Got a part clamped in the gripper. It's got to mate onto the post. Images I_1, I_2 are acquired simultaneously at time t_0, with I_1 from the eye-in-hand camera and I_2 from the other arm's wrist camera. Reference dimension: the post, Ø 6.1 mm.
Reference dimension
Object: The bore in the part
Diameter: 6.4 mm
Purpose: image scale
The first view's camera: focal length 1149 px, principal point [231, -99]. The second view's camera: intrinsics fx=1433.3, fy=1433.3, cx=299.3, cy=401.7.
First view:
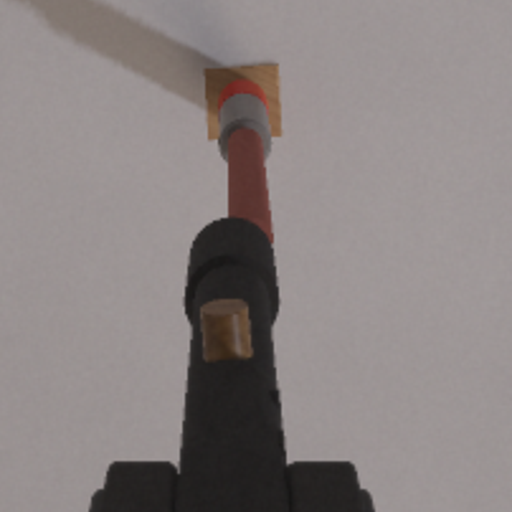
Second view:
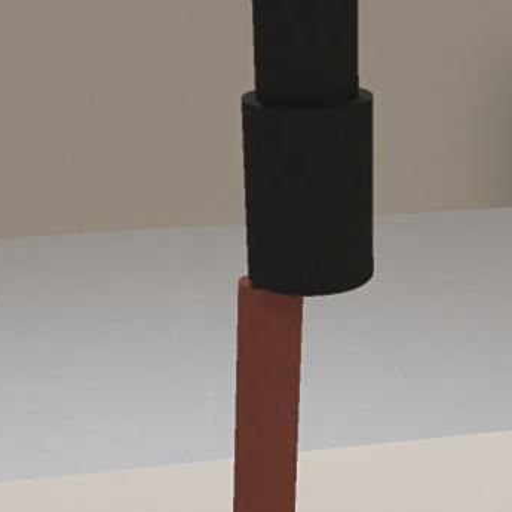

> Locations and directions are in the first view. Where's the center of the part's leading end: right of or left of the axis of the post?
Left
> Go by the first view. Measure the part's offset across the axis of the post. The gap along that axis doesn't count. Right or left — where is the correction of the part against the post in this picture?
Right
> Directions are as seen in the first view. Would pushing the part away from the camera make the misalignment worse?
Yes
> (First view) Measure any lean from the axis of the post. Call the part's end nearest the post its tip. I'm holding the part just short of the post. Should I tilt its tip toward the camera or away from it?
Toward the camera.
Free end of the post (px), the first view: [251, 239]
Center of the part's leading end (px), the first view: [231, 259]
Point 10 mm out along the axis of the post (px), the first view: [253, 268]
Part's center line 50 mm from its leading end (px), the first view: [231, 427]
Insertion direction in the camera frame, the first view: [-0.01, -0.09, 1.00]
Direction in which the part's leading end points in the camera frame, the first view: [0.00, 0.00, 1.00]
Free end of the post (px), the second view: [271, 281]
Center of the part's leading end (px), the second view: [310, 276]
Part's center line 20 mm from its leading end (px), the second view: [306, 57]
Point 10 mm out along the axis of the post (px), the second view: [274, 174]
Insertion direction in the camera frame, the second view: [-0.04, 0.94, 0.34]
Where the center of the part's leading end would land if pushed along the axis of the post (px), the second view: [310, 283]
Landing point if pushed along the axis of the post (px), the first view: [231, 257]
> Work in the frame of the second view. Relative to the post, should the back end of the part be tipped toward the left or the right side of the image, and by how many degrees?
Toward the right side, 3 degrees
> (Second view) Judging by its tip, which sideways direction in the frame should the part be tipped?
Left
